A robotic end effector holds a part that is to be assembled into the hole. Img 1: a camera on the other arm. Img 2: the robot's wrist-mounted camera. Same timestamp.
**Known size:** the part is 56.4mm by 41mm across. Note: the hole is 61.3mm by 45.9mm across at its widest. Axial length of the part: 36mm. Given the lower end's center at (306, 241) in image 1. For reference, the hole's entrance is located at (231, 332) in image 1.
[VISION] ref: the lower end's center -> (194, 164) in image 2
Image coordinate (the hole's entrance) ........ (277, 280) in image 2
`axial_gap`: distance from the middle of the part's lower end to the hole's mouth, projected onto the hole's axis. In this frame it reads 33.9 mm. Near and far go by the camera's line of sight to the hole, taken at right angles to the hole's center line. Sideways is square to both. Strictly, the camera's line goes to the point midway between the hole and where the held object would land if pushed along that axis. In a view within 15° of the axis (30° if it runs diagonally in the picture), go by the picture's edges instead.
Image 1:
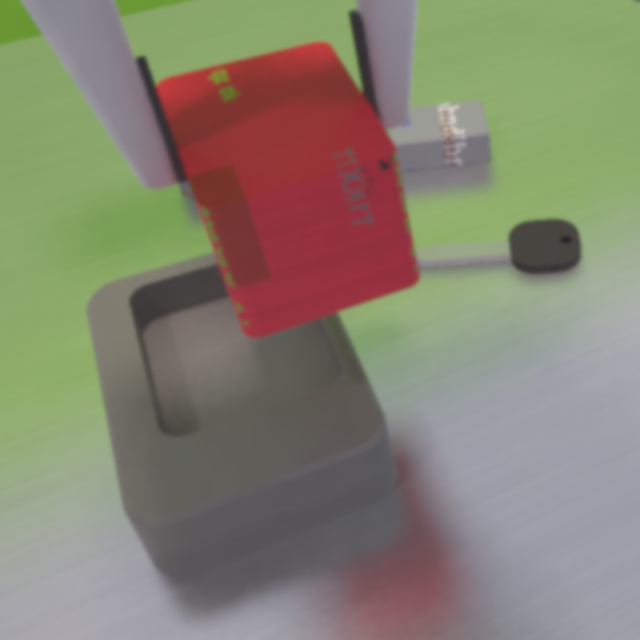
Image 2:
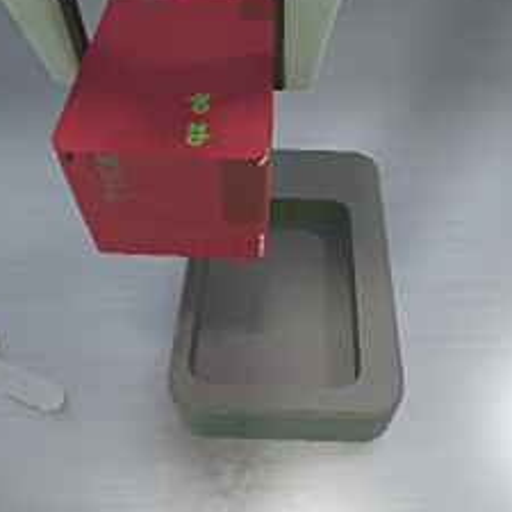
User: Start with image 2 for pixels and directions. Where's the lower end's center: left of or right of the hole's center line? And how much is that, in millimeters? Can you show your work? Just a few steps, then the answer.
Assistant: Lower end at (194, 164), hole at (277, 280)
Gap along the axis ≈ 33.9 mm
Pushed straight in, it lands at (205, 236)
Its miss has a component of 68.7 px left
Scale that way ≈ 3.3 px/mm
Offset = 68.7 / 3.3 = 20.8 mm
Answer: 20.8 mm left
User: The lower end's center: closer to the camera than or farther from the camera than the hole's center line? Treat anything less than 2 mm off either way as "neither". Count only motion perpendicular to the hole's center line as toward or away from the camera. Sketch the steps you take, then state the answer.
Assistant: Image 2: lower end at (194, 164), hole at (277, 280)
Image 1: lower end at (306, 241), hole at (231, 332)
Let g be the gap along the axis, d the offset away from image 2's camera, and s the offset to the right in image 2
s ≈ -20.8 mm
In image 2 it looks 29.8 mm out along the axis: 0.49 g + 0.86 d + 0.11 s = 29.8
In image 1 it looks 15.5 mm out along the axis: 0.75 g - 0.66 d - 0.09 s = 15.5
Solving: g = 34.0 mm, d = 18.0 mm
Answer: Farther
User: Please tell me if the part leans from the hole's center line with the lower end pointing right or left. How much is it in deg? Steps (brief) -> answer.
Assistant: Lower end at (194, 164)
30 mm back along its center line: (182, 78)
If it were straight, that would be at (180, 77)
The difference has a component of 2.0 px right
At about 4.47 px/mm, that's 2.0 / 4.47 = 0.4 mm
Its upper end leans asin(0.4 / 30) = 1° that way, so its lower end points left
Answer: 1 degree left
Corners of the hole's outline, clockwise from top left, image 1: (125, 289), (288, 242), (347, 380), (161, 443)
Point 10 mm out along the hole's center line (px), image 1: (222, 305)
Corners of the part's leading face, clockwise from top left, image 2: (138, 90), (274, 96), (265, 260), (90, 253)
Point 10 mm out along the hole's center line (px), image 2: (278, 262)
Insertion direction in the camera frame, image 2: [-0.02, 0.67, 0.74]
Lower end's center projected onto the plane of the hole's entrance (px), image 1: (331, 339)
